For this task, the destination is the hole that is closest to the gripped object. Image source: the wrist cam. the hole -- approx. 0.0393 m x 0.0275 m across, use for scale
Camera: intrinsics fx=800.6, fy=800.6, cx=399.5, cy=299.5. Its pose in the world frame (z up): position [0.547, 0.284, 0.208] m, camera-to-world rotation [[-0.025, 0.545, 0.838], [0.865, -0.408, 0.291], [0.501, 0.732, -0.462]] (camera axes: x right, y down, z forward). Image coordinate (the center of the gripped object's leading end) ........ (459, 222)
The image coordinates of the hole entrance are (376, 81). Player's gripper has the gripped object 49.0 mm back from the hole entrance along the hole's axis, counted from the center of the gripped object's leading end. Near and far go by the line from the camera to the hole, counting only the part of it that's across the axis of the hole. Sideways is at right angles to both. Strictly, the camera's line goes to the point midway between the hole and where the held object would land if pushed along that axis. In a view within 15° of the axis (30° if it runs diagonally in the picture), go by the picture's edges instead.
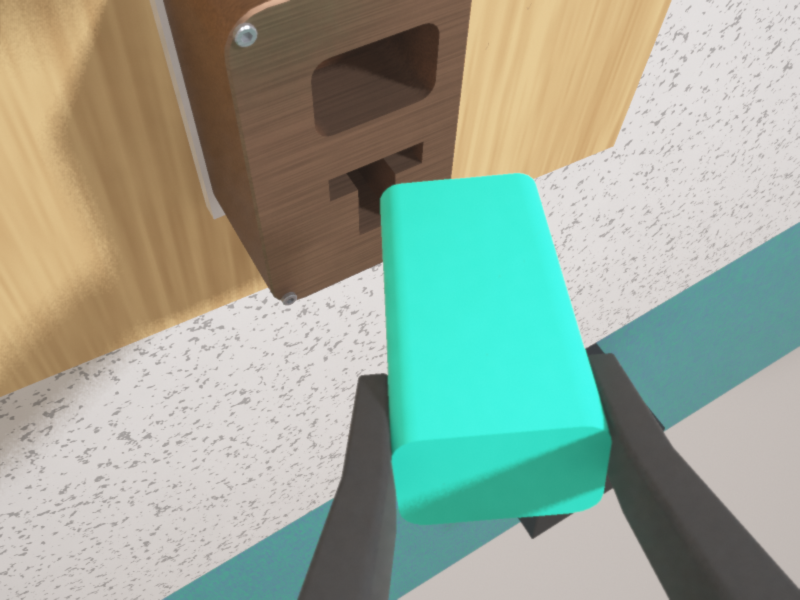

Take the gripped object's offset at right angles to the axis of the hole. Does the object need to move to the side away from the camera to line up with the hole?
No

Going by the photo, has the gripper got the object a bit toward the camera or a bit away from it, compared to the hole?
A bit away from the camera, 3.9 mm.

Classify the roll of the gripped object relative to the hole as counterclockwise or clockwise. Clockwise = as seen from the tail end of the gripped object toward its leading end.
counterclockwise

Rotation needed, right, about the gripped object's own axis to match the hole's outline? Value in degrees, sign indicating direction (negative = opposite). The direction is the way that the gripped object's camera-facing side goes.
2

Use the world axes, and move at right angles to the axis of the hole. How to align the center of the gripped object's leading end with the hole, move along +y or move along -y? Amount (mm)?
3.5 mm +y

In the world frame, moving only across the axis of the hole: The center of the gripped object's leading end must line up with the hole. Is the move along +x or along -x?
-x

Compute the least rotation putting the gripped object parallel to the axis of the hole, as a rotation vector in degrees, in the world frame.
[-27, 15, 0]

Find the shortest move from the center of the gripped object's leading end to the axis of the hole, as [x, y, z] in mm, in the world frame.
[-6.2, 3.5, 0.0]

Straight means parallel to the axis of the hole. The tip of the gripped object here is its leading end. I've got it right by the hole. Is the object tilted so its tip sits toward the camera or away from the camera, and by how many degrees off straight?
Tip away from the camera, 27°

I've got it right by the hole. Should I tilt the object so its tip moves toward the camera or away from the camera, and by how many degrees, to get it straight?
Tip toward the camera, 27°

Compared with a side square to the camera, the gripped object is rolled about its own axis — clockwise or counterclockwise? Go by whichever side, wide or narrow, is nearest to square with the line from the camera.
clockwise

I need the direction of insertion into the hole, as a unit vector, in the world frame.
[0.00, 0.00, -1.00]
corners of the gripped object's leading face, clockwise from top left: (378, 185), (537, 170), (534, 256), (388, 269)
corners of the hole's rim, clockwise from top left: (309, 64), (440, 17), (434, 95), (316, 141)
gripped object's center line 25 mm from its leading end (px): (470, 288)
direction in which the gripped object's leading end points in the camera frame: [-0.04, -0.68, 0.73]
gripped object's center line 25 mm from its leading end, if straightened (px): (515, 294)
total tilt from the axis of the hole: 31°
